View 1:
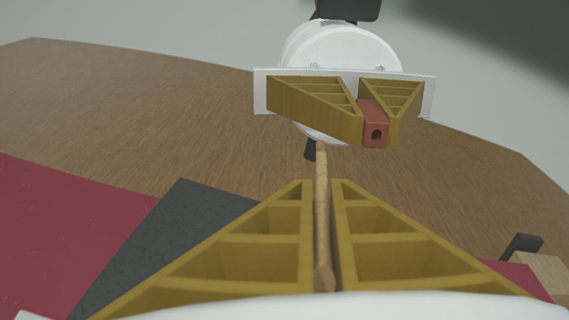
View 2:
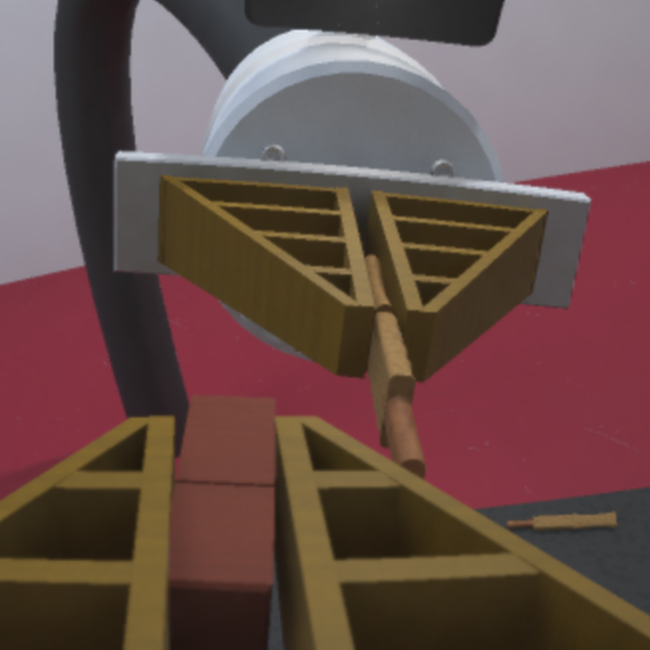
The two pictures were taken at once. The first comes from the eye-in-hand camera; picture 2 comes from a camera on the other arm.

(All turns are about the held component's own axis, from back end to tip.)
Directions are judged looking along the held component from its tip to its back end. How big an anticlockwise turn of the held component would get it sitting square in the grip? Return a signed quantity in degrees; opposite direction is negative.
0
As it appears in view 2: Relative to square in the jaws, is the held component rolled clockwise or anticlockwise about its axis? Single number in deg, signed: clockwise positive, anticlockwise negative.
0
